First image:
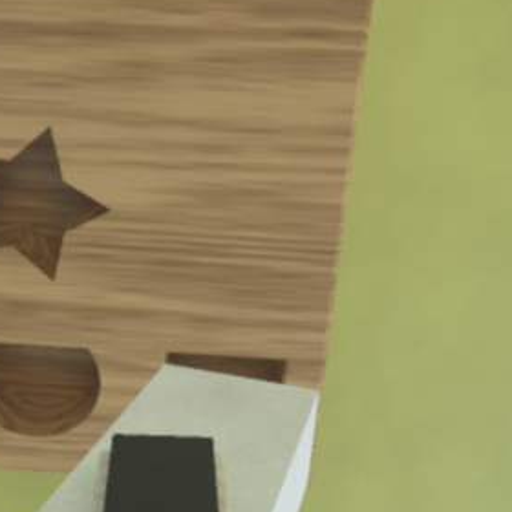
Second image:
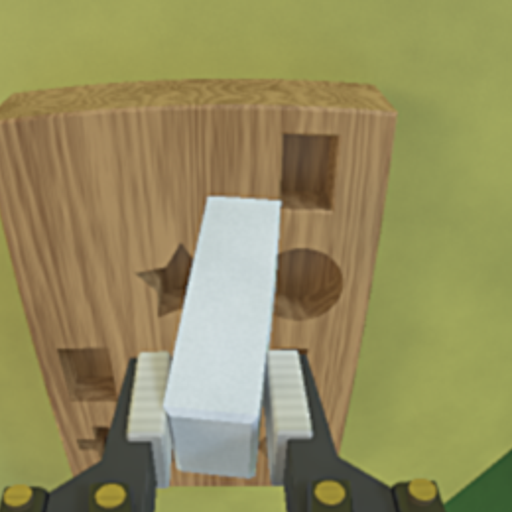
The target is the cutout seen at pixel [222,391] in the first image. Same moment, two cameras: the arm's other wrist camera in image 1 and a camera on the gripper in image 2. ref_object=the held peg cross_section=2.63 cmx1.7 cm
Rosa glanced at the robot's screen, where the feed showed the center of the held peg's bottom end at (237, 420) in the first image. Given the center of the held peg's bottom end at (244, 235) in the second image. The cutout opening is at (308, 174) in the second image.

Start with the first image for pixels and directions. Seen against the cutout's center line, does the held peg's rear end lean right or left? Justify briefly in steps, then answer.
Tip at (237, 420)
10 mm back along its center line: (223, 445)
If it were straight, that would be at (238, 453)
The difference has a component of 14.7 px left
At about 6.23 px/mm, that's 14.7 / 6.23 = 2.4 mm
Its rear end leans asin(2.4 / 10) = 14° that way, so its tip points right
So: Left
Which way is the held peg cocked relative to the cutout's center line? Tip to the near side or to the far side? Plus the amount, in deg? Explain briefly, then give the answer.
Tip at (237, 420)
10 mm back along its center line: (223, 445)
If it were straight, that would be at (238, 453)
The difference has a component of 6.8 px to the near side
At about 5.19 px/mm, that's 6.8 / 5.19 = 1.3 mm
Its rear end leans asin(1.3 / 10) = 7° that way, so its tip points to the far side
So: Far side, 7°
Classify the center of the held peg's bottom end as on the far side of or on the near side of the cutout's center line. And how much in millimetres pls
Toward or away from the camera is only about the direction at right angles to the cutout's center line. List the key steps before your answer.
The first image: tip at (237, 420), cutout at (222, 391)
The second image: tip at (244, 235), cutout at (308, 174)
Let g be the gap along the axis, d the offset away from the first image's camera, and s the offset to the right in the first image
s ≈ 3.0 mm
In the first image it looks 4.9 mm out along the axis: 0.51 g + 0.86 d - 0.01 s = 4.9
In the second image it looks -19.9 mm across the axis (right is positive): 0.97 d + 0.26 s = -19.9
Solving: g = 45.6 mm, d = -21.3 mm
So: Near side, 21.3 mm
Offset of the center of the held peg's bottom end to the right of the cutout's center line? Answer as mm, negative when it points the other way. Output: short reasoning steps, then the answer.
Tip at (237, 420), cutout at (222, 391)
Gap along the axis ≈ 45.5 mm
Pushed straight in, it lands at (235, 306)
Its miss has a component of 13.4 px right
Scale that way ≈ 4.49 px/mm
Offset = 13.4 / 4.49 = 3.0 mm
So: 3.0
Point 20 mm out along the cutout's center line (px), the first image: (221, 440)
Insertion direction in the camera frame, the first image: [0.07, -0.43, 0.90]
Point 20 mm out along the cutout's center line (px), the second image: (316, 200)
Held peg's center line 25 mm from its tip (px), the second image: (233, 309)
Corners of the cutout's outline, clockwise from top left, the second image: (283, 134), (339, 136), (332, 211), (279, 210)
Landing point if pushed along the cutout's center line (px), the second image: (241, 168)
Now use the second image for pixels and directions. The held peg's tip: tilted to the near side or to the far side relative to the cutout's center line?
Near side
